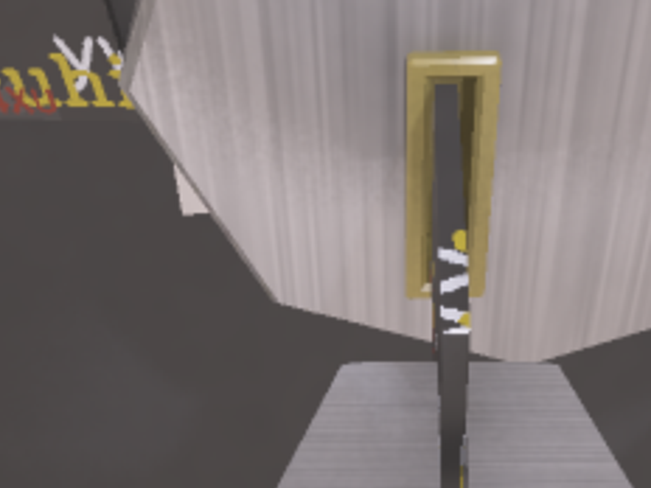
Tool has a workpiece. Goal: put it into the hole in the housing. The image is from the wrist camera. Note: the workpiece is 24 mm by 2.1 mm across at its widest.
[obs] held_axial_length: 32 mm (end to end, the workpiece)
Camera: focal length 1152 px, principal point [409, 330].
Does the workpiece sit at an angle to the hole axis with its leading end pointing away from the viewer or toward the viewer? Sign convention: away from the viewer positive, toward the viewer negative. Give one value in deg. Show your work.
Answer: If it were straight, the workpiece would be seen about 40° from end-on
It's seen about 38° from end-on
Its tail end leans 40 - 38 = 2° toward the viewer, so its leading end points away from the viewer
Answer: 2

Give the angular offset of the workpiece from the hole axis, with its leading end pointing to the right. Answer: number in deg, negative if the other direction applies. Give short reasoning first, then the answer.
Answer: Leading end at [443, 188]
30 mm back along its center line: [451, 420]
If it were straight, that would be at [468, 427]
The difference has a component of 16.7 px to the left
At about 12.5 px/mm, that's 16.7 / 12.5 = 1.3 mm
Its tail end leans asin(1.3 / 30) = 2° that way, so its leading end points to the right
Answer: 2

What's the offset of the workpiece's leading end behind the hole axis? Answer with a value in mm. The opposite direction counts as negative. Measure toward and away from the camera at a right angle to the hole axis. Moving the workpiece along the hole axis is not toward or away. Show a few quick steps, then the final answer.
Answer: Leading end at [443, 188], hole at [449, 192]
Gap along the axis ≈ 0.6 mm
Pushed straight in, it lands at [442, 185]
Its miss has a component of 8.2 px toward the viewer
Scale that way ≈ 7.83 px/mm
Offset = 8.2 / 7.83 = 1.0 mm
Answer: -1.0

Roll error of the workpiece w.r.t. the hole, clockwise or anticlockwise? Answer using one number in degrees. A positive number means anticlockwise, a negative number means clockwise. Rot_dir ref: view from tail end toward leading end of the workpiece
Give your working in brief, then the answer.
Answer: Across its leading end, its midline runs from [432, 188] to [454, 188]
Matched to the hole, that would run from [432, 188] to [454, 188]
So it's rolled about 0°
Answer: 0
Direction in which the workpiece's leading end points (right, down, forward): [0.00, -0.70, 0.71]
